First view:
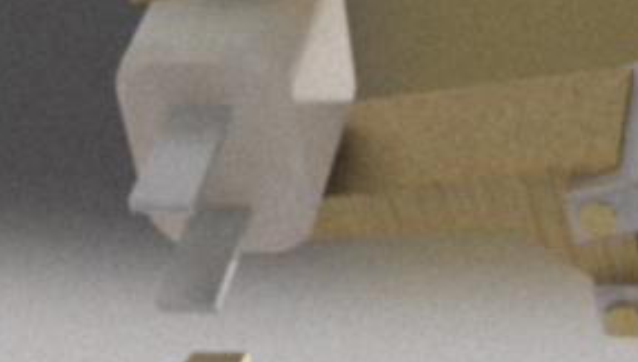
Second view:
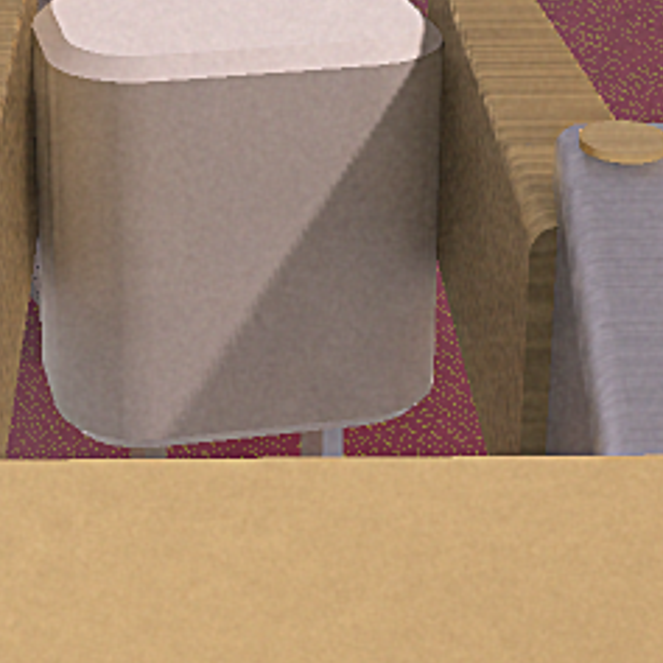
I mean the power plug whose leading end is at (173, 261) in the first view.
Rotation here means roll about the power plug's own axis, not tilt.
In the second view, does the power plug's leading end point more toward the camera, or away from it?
away

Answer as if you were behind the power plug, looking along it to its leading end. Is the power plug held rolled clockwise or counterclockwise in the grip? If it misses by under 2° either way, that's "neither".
counterclockwise

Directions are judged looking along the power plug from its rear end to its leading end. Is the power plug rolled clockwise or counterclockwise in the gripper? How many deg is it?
counterclockwise, 11°
